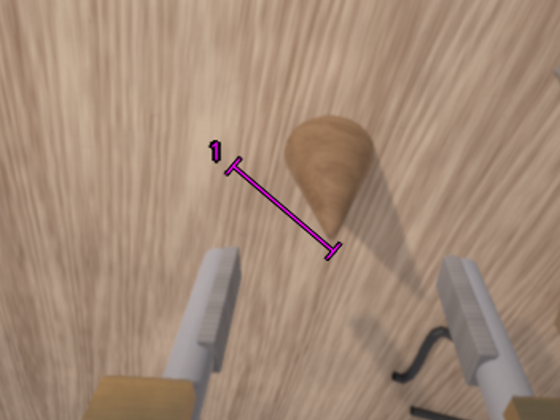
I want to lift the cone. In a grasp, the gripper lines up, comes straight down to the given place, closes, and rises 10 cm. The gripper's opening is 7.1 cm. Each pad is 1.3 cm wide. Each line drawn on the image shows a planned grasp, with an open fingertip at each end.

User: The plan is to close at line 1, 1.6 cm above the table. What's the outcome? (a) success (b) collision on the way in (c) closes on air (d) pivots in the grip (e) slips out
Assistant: c
